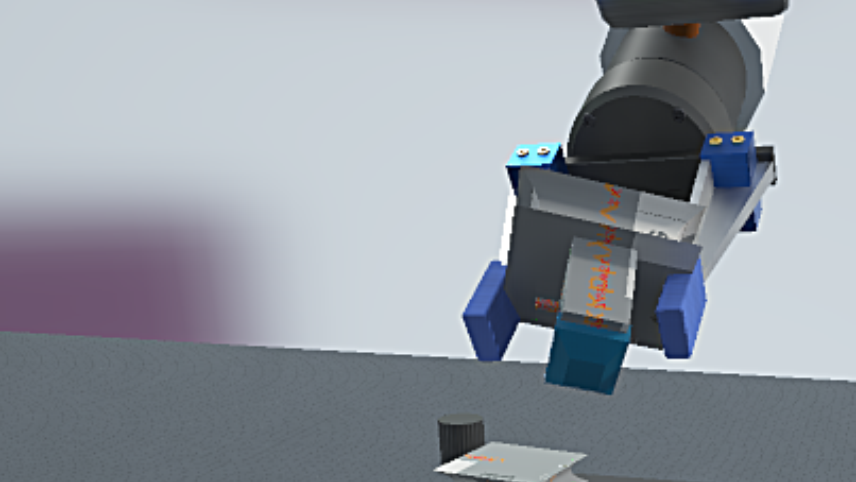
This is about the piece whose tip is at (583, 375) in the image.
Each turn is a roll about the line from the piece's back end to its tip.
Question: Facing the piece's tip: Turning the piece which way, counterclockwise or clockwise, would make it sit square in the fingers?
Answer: counterclockwise

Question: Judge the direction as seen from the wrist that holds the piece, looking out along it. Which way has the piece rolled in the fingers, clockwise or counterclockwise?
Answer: counterclockwise

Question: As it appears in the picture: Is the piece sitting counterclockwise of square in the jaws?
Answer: no

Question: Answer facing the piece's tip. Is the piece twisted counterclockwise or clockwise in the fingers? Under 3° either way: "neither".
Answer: clockwise

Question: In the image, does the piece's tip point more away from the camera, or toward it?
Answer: toward
